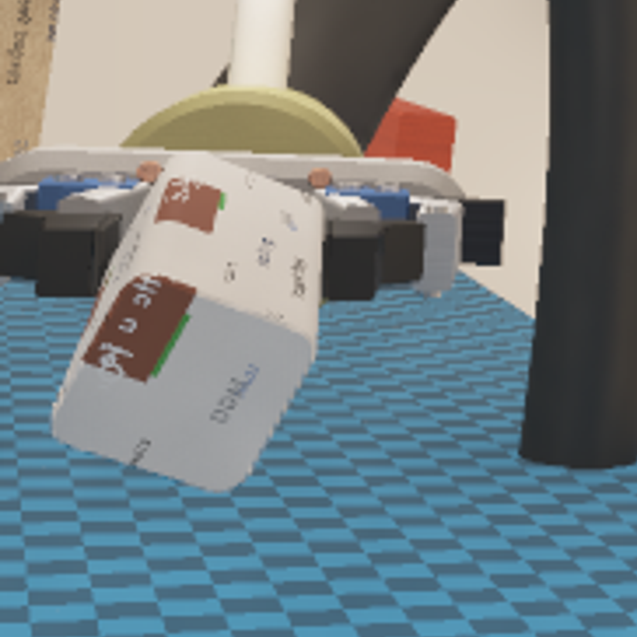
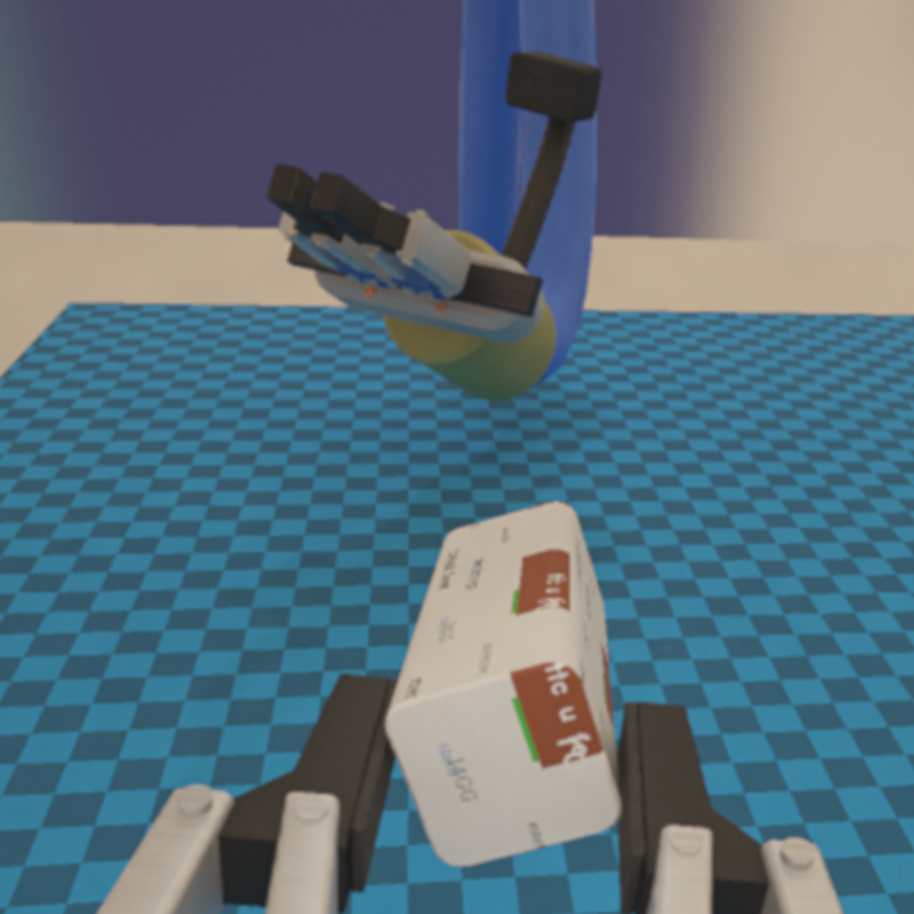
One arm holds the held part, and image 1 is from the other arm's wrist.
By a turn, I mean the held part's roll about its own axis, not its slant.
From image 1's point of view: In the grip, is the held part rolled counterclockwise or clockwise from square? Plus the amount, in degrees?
clockwise, 22.6°
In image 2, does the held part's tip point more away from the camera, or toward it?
away
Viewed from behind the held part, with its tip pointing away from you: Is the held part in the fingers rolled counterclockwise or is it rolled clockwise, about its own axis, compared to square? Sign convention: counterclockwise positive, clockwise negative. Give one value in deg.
22.6
